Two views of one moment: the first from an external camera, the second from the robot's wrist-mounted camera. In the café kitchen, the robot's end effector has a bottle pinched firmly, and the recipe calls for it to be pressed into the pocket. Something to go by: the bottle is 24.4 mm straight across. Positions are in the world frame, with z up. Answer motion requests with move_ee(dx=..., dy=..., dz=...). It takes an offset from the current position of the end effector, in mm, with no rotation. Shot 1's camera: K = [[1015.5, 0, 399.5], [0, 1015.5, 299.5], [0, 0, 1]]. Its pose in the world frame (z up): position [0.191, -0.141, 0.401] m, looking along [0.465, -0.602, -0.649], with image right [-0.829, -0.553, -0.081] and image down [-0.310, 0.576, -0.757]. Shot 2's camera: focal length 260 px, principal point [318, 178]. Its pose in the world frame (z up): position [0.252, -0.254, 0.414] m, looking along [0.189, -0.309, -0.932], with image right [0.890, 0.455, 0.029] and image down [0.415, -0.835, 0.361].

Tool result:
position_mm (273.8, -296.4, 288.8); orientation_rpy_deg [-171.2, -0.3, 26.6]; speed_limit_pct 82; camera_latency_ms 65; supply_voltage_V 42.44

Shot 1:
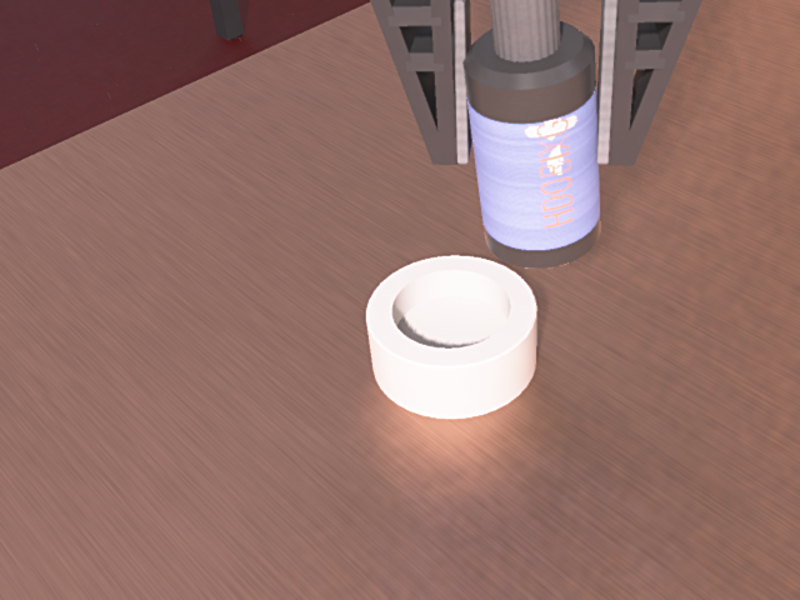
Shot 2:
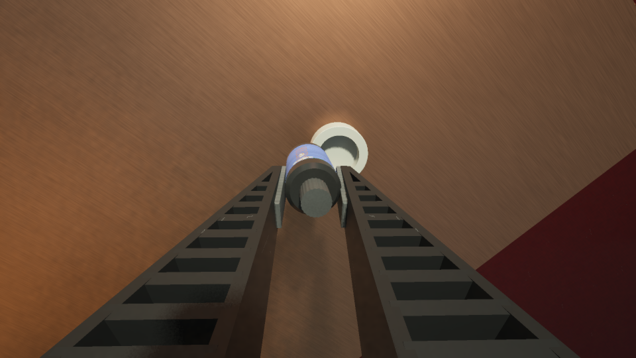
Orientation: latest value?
[-171.2, -0.3, 26.6]
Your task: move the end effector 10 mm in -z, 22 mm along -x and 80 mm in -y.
move_ee(dx=-22.0, dy=-80.0, dz=-10.0)
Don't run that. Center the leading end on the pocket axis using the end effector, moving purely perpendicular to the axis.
move_ee(dx=20.0, dy=7.1, dz=0.0)
